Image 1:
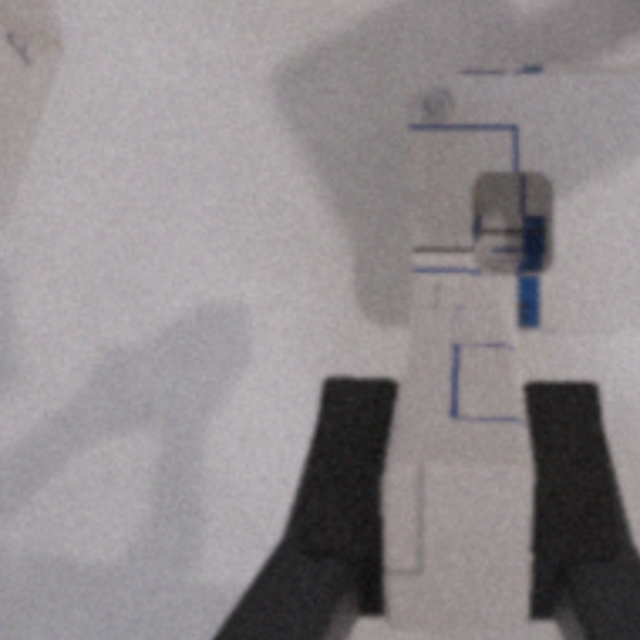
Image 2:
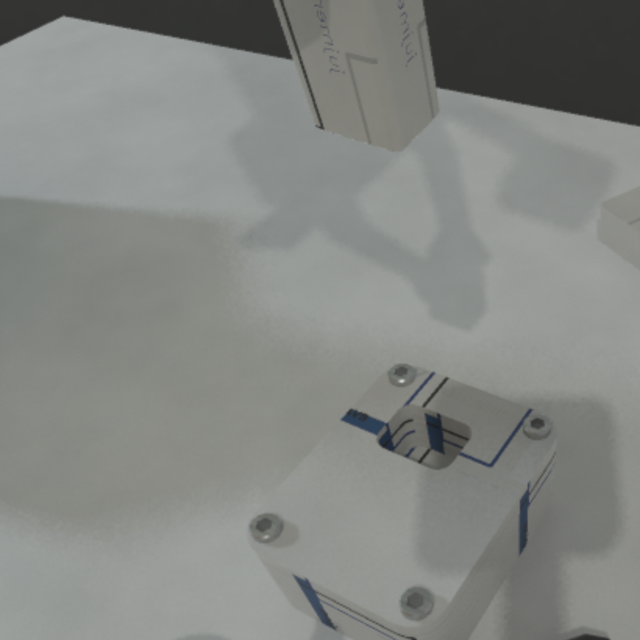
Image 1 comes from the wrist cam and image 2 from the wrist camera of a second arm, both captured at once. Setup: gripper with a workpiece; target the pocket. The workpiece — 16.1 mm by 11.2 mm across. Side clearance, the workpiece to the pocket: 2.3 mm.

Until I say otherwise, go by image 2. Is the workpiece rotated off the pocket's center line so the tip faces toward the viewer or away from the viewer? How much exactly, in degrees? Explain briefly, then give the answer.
Tip at (377, 120)
10 mm back along its center line: (357, 39)
If it were straight, that would be at (363, 34)
The difference has a component of 3.3 px toward the viewer
At about 3.03 px/mm, that's 3.3 / 3.03 = 1.1 mm
Its back end leans asin(1.1 / 10) = 6° that way, so its tip points away from the viewer
Answer: 6° away

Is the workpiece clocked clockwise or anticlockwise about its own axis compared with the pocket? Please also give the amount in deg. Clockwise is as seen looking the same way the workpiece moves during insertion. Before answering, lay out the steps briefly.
Across its tip, its midline runs from (336, 108) to (420, 132)
Matched to the pocket, that would run from (335, 109) to (421, 131)
So it's rolled about 2° clockwise
Answer: 2° clockwise
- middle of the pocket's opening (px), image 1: (512, 224)
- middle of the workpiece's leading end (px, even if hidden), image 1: (461, 342)
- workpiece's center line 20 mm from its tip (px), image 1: (460, 410)
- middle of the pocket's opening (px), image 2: (424, 435)
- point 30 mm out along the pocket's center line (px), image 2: (405, 331)
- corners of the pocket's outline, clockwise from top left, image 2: (406, 400), (478, 428), (444, 474), (370, 442)
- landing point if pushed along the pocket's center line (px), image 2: (430, 437)
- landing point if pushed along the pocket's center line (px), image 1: (511, 216)
